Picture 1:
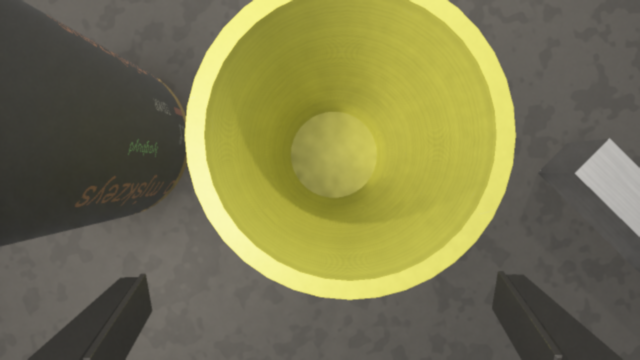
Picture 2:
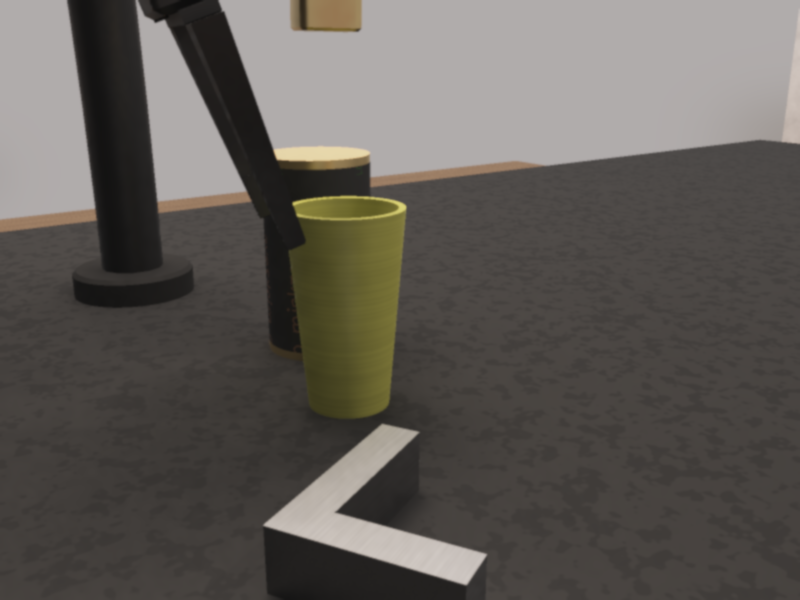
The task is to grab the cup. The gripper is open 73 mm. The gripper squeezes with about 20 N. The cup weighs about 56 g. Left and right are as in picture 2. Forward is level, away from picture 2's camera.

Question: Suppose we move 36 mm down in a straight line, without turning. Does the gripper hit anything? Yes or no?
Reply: No
